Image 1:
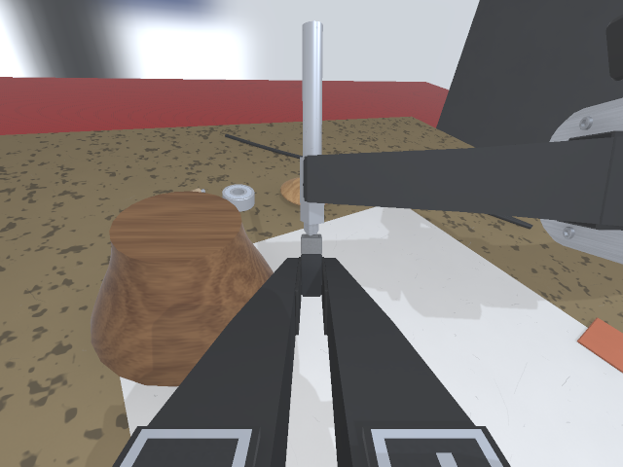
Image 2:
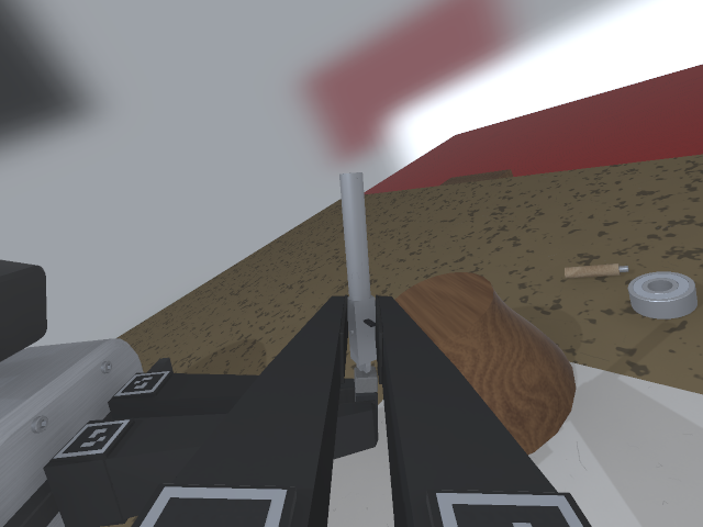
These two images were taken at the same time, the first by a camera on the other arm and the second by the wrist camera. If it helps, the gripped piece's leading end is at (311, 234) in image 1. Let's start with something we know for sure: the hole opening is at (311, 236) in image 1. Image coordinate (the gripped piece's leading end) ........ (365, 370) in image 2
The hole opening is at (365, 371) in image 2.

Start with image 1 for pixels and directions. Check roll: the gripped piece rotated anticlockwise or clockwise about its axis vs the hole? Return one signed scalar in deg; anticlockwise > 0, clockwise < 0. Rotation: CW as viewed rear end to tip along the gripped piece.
25
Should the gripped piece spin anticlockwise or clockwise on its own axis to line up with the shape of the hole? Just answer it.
clockwise
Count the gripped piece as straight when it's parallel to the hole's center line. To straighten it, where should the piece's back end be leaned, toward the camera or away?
It should be leaned away from the camera.
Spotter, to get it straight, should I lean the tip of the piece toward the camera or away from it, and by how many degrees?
Toward the camera, 3°
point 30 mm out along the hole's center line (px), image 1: (311, 157)
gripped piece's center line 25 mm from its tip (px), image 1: (312, 169)
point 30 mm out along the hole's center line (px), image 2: (364, 296)
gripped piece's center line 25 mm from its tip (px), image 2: (360, 308)
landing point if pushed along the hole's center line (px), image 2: (365, 372)
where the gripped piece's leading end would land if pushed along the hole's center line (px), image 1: (311, 236)
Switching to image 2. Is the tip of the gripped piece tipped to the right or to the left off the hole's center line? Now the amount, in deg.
3 deg right
